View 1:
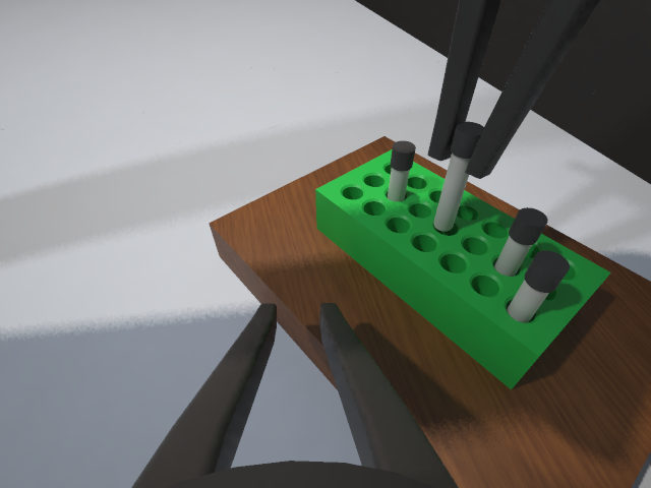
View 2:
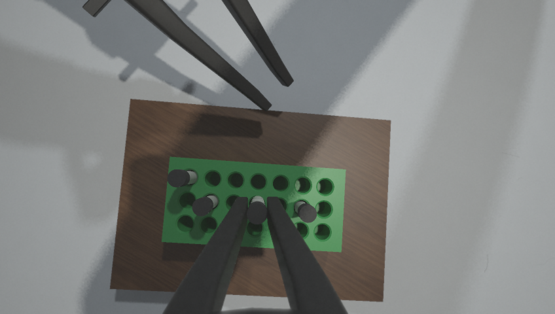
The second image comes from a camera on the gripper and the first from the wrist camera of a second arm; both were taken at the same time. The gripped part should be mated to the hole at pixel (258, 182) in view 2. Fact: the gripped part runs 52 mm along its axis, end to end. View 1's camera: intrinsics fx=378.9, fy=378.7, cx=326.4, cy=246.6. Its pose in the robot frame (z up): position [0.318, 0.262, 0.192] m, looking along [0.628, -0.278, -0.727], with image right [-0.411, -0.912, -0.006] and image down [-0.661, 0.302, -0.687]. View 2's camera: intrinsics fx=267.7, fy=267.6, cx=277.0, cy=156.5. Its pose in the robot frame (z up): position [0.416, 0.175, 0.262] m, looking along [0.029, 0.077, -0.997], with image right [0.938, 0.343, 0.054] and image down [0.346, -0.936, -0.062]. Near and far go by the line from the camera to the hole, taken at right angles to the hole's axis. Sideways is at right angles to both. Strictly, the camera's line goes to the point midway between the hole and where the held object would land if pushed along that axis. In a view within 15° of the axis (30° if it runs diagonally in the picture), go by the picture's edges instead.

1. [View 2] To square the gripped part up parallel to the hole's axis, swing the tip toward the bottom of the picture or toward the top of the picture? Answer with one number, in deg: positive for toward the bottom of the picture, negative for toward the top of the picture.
1
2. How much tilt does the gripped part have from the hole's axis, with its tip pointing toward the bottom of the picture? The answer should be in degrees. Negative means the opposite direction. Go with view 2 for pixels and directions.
-1
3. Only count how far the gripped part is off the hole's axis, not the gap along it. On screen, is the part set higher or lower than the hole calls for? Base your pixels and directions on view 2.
lower
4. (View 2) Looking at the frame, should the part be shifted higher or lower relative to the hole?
Higher
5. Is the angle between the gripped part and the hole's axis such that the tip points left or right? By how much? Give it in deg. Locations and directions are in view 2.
left, 1°
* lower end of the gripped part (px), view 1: (442, 225)
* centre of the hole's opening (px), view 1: (424, 241)
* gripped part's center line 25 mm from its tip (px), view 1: (454, 184)
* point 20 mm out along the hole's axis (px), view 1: (433, 210)
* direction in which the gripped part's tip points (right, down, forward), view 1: [0.00, 0.70, 0.71]
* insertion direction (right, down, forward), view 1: [0.01, 0.69, 0.73]
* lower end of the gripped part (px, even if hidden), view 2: (257, 202)
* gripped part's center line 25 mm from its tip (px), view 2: (257, 206)
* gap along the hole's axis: 1.1 mm
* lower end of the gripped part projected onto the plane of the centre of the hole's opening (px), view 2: (257, 201)
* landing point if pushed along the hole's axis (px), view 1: (442, 227)
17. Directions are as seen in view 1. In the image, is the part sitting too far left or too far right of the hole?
Right
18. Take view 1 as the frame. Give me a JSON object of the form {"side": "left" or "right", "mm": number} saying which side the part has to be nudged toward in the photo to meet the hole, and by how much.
{"side": "left", "mm": 6.1}
